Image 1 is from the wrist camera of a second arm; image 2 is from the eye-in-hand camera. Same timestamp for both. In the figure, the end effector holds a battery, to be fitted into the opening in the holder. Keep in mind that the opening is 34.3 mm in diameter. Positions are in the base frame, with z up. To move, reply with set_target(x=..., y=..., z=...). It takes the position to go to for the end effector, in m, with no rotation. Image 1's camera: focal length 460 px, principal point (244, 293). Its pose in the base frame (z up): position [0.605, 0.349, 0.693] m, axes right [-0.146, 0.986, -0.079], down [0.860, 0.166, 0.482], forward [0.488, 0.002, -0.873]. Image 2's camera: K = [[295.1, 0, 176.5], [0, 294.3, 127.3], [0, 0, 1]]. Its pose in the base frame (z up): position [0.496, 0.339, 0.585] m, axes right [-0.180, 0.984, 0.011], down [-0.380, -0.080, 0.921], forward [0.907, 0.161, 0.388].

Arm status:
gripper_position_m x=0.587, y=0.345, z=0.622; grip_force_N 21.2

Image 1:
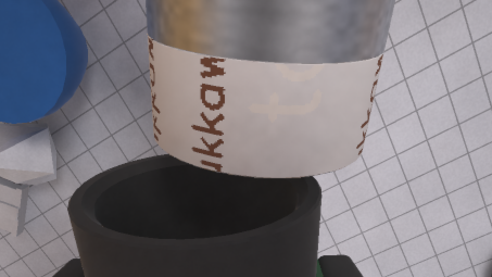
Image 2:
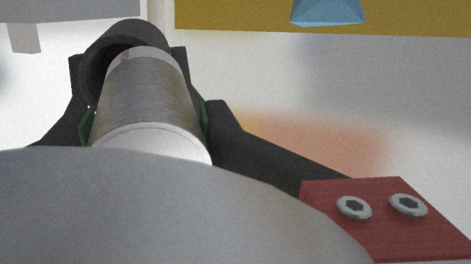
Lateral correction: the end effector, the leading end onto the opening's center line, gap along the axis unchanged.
set_target(x=0.589, y=0.335, z=0.624)
